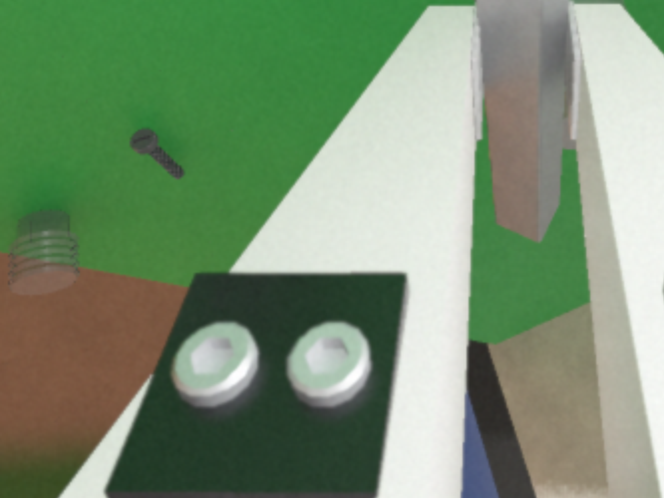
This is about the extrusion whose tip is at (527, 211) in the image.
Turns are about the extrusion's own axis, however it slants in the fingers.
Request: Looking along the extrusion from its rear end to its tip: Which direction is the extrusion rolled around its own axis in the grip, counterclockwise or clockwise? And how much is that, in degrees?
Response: clockwise, 26°
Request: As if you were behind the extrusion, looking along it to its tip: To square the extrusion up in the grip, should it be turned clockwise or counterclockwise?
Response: counterclockwise
